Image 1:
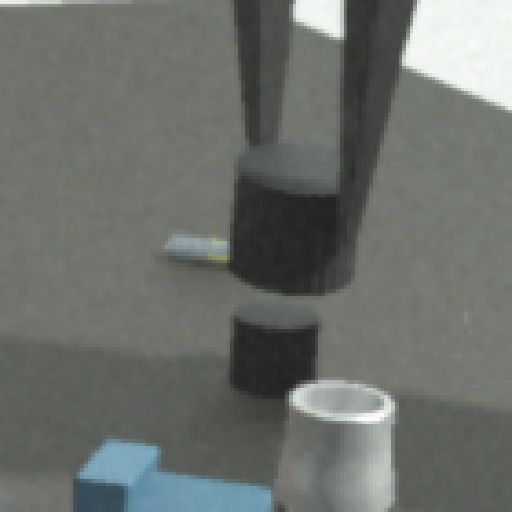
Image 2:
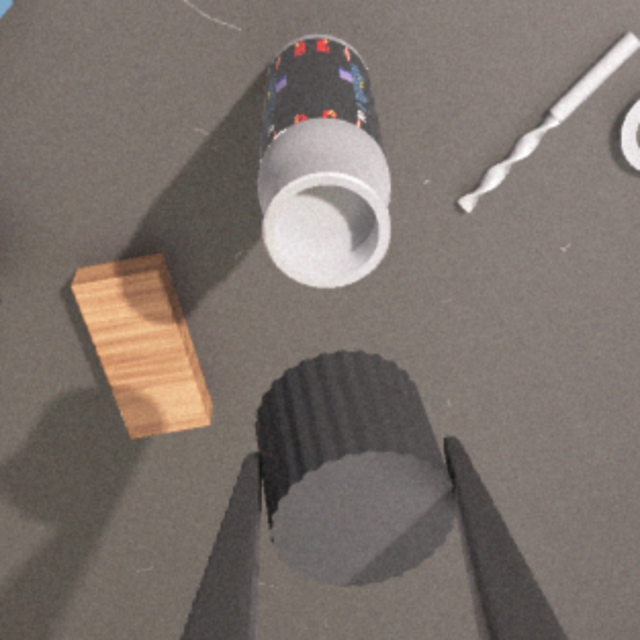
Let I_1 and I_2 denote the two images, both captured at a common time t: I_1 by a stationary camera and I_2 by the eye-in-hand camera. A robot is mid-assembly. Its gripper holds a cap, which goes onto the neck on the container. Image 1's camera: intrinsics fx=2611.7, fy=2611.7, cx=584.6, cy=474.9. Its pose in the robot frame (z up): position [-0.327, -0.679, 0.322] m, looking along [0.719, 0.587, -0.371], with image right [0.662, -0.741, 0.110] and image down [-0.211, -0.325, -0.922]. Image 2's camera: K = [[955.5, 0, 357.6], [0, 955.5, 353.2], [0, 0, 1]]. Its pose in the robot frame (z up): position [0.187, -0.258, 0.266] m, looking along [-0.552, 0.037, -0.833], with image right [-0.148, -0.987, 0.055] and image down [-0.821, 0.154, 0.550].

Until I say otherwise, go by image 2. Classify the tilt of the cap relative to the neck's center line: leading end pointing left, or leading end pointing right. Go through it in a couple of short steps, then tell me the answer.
Leading end at (338,418)
20 mm back along its center line: (358,496)
If it were straight, that would be at (343,493)
The difference has a component of 14.8 px right
At about 6.15 px/mm, that's 14.8 / 6.15 = 2.4 mm
Its back end leans asin(2.4 / 20) = 7° that way, so its leading end points left
Final answer: Left
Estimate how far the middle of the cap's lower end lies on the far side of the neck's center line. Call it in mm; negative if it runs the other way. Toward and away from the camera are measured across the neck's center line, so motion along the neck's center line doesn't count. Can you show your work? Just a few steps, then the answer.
Image 2: leading end at (338,418), neck at (327,233)
Image 1: leading end at (290,268), neck at (341,400)
Let g be the gap along the axis, d the offset away from image 2's camera, and s the offset to the right in image 2
s ≈ 0.0 mm
In image 2 it looks 33.0 mm out along the axis: 0.44 g + 0.9 d = 33.0
In image 1 it looks 30.1 mm out along the axis: 0.94 g - 0.22 d - 0.28 s = 30.1
Solving: g = 36.4 mm, d = 18.9 mm
Final answer: 18.9
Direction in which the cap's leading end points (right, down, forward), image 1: [-0.15, 0.86, 0.48]
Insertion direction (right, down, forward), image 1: [-0.11, 0.92, 0.37]
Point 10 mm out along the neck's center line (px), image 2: (328,256)
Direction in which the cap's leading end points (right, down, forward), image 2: [-0.18, -0.58, 0.79]
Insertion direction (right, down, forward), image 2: [-0.05, -0.55, 0.83]
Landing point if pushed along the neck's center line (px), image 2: (332,313)
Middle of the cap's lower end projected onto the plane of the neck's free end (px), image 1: (280,412)
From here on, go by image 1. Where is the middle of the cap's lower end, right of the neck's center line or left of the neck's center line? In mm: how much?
Left, 14.7 mm
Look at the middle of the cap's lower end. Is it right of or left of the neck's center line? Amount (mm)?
Left, 14.7 mm
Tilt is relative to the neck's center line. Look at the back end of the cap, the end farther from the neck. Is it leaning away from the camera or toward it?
Toward it
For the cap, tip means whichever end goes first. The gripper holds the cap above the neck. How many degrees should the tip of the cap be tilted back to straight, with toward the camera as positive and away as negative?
+7°
